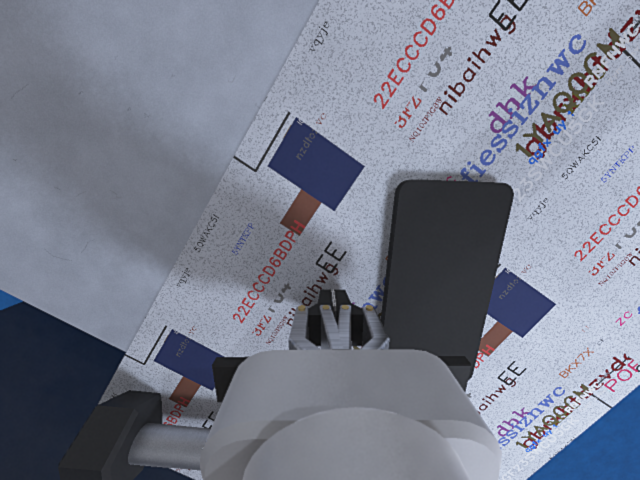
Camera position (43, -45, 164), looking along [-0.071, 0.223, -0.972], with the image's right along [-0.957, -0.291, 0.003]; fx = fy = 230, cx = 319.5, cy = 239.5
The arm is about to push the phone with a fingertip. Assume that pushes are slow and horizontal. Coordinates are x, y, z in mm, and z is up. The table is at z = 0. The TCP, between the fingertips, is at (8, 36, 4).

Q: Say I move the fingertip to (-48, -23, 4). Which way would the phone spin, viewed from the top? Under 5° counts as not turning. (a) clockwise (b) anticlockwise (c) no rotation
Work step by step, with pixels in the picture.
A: The push goes from (332, 303) to (429, 253).
In the picture, it goes mostly right.
The center of mass is at (436, 289).
The push's line passes above the center of mass.
Pushing right, above the center of mass, turns it clockwise.
Answer: a
